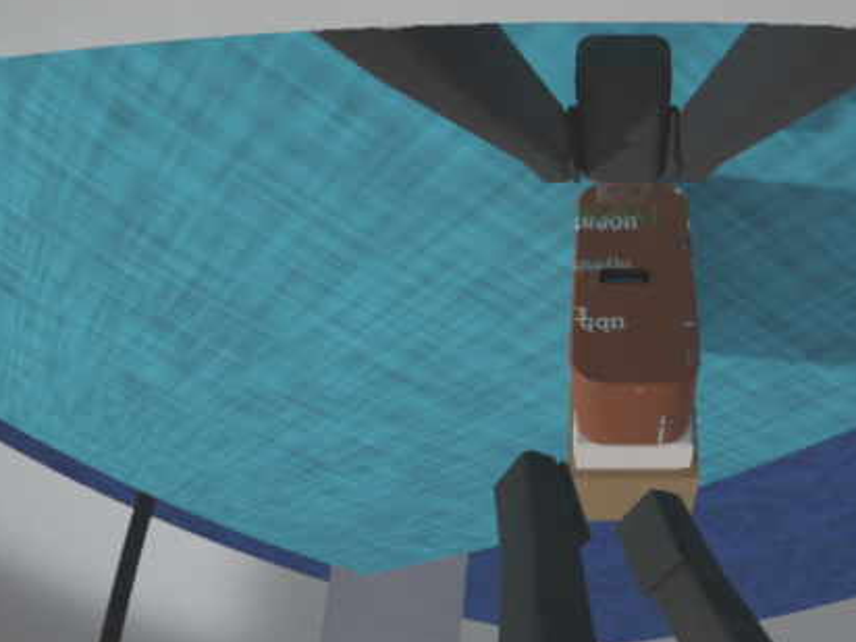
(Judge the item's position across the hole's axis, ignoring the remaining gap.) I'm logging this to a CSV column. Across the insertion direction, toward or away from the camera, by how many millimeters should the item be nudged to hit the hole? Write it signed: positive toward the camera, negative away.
7.1
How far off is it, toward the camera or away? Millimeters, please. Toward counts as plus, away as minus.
-7.1 mm
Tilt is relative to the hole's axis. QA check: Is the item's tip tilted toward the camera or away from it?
The tip is tilted 8° away from the camera.
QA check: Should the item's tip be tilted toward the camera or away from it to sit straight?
The tip should be tilted 8° toward the camera.
